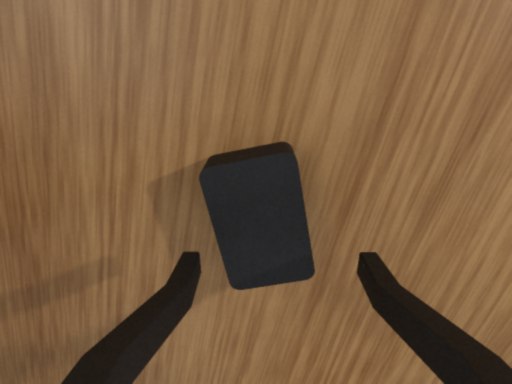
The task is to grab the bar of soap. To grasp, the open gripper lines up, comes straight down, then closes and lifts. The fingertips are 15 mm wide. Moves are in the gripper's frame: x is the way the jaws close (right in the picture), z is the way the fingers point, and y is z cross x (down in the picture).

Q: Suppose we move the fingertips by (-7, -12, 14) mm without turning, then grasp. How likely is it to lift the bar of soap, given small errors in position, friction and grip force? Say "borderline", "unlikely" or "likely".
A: unlikely

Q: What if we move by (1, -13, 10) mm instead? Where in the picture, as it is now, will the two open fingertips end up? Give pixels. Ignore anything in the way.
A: (204, 233) and (357, 233)

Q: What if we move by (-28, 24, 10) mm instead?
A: (160, 286) and (301, 286)

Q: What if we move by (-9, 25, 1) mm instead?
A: (188, 296) and (336, 297)
